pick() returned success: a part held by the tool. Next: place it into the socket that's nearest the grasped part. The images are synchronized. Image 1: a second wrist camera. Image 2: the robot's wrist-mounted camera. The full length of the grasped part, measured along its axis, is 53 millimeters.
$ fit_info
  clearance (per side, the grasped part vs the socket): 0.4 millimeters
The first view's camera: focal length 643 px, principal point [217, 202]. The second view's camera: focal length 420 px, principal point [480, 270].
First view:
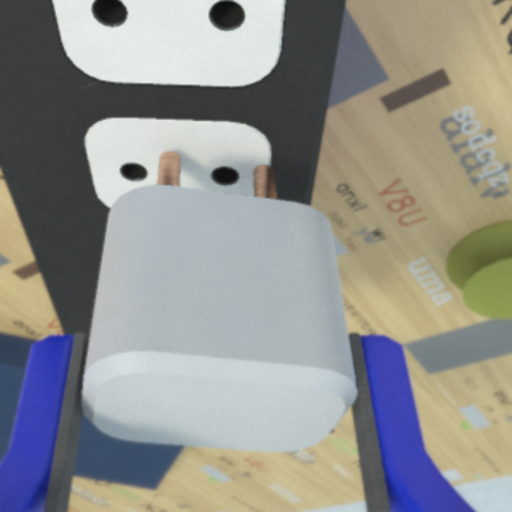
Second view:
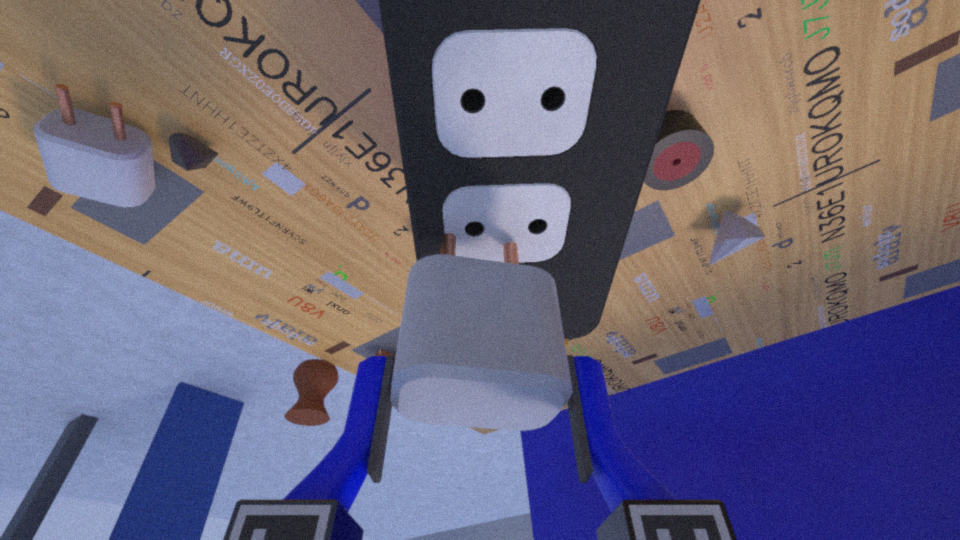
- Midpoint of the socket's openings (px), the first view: [179, 174]
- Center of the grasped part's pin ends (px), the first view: [217, 164]
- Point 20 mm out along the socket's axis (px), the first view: [168, 253]
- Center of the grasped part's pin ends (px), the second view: [480, 241]
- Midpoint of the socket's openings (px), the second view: [506, 227]
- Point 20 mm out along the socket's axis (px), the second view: [514, 274]
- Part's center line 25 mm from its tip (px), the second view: [480, 306]
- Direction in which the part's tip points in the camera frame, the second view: [0.00, -0.73, 0.68]
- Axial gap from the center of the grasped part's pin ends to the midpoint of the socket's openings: 0.7 mm
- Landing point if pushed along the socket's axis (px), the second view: [479, 239]
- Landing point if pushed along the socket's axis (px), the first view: [217, 161]
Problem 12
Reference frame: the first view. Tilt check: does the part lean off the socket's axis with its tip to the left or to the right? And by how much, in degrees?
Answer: 3° left
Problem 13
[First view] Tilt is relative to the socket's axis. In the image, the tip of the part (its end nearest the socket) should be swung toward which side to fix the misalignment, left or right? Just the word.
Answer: right
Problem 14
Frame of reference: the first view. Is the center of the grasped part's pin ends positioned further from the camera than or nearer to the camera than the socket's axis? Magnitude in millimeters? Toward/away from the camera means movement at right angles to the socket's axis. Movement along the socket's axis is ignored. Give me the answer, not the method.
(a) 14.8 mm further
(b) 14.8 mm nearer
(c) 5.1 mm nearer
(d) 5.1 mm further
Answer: c
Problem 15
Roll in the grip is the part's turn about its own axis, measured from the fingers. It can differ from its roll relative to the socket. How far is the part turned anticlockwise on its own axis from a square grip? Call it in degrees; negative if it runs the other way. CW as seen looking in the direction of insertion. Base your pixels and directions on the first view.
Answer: -11
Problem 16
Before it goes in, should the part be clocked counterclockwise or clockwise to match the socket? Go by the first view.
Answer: counterclockwise
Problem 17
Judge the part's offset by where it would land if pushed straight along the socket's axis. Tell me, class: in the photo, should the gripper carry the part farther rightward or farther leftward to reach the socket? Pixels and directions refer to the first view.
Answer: It should carry it farther leftward.
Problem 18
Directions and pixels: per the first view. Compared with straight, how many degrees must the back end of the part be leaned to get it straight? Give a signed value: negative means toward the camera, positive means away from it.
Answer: +3°
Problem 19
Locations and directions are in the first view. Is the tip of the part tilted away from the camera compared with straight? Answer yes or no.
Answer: yes
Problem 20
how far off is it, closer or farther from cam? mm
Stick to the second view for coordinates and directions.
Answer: farther, 3.3 mm
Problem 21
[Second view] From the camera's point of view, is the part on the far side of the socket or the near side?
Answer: The far side
